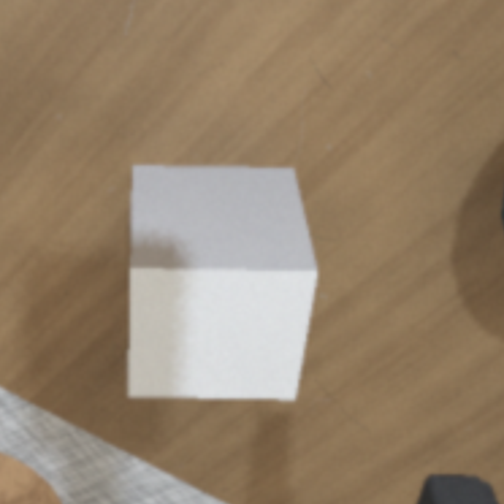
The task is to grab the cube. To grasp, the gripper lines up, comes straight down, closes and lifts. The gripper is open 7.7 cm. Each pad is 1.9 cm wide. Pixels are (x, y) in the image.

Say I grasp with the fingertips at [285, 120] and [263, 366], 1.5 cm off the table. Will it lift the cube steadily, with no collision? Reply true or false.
true
